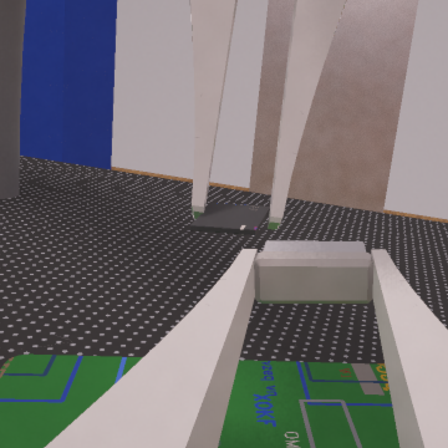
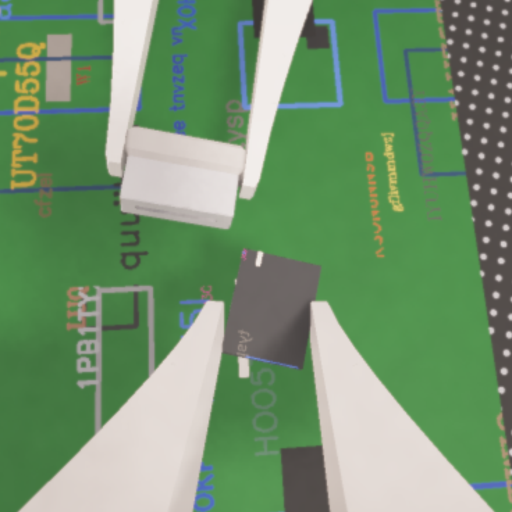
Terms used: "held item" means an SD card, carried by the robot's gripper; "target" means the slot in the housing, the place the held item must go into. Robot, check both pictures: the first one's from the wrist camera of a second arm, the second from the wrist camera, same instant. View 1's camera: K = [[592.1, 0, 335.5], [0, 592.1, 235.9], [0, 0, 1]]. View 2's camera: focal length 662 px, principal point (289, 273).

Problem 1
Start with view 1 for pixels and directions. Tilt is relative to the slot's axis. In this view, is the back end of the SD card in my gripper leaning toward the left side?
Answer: No
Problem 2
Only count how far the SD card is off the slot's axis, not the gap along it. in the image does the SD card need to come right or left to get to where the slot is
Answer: right
